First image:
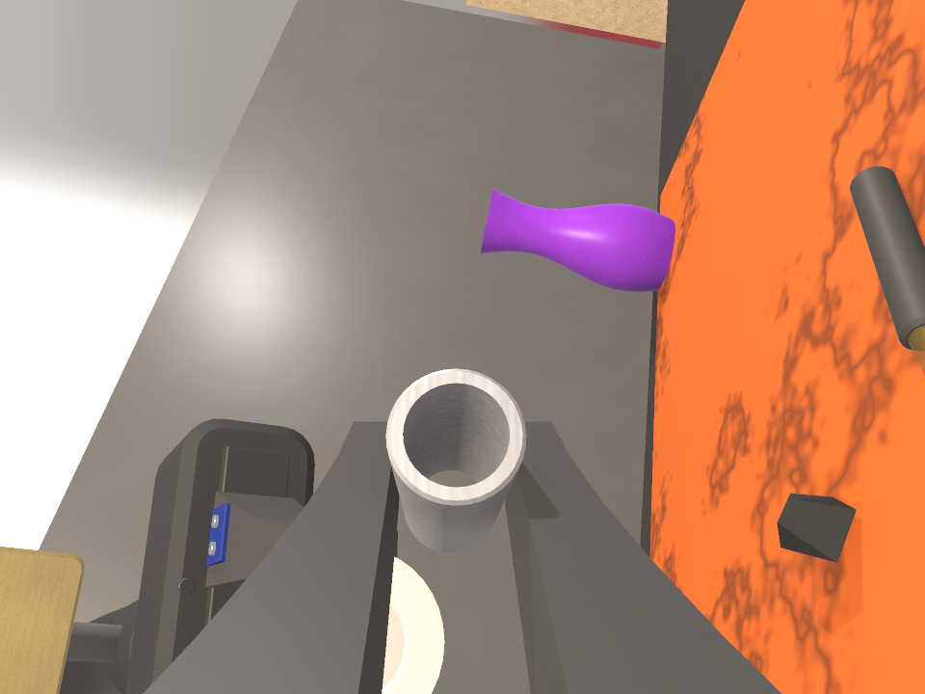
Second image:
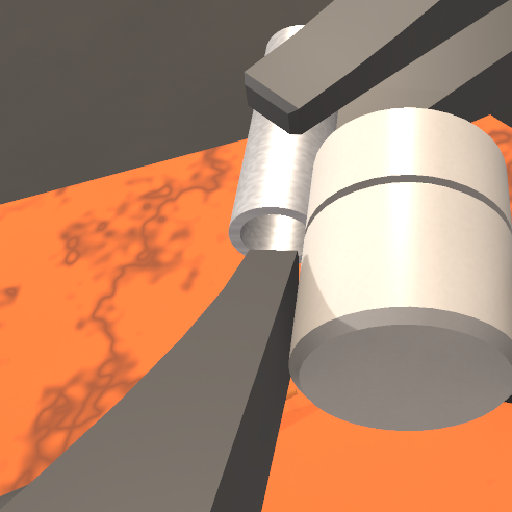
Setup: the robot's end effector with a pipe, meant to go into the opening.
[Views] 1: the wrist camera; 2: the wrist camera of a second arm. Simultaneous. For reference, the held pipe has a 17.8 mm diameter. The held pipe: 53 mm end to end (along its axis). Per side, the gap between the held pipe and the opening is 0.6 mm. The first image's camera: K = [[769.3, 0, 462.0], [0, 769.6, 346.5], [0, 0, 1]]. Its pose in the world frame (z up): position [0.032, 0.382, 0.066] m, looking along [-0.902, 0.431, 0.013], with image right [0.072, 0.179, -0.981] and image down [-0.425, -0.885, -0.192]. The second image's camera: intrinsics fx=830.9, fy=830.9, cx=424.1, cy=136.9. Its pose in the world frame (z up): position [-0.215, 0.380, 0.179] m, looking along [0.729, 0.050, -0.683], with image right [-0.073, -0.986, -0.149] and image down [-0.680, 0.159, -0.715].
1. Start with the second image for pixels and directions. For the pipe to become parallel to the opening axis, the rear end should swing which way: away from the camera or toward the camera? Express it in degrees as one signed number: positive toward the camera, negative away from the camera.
0
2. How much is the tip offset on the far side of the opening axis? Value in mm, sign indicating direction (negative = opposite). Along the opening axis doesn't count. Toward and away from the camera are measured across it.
+19.8
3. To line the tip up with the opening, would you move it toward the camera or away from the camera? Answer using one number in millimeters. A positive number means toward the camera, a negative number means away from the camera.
+19.8
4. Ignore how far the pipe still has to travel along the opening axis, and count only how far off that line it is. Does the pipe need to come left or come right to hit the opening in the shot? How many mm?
Right, 22.6 mm
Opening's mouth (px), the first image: [351, 642]
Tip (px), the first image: [450, 505]
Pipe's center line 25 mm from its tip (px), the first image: [452, 478]
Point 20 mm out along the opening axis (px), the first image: [337, 642]
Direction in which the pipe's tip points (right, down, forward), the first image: [-0.03, 0.36, 0.93]
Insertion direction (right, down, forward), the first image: [-0.03, 0.36, 0.93]
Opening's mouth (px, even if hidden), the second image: [410, 177]
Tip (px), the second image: [276, 237]
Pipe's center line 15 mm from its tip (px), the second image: [286, 177]
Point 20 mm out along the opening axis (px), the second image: [411, 98]
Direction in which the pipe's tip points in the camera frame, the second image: [0.00, 0.71, -0.70]
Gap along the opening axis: 0.1 mm
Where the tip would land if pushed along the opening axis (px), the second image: [276, 237]
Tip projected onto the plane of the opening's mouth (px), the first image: [450, 505]
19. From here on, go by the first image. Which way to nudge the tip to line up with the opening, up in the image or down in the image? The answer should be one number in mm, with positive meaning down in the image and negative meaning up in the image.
+24.4
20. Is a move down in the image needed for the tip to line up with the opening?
Yes
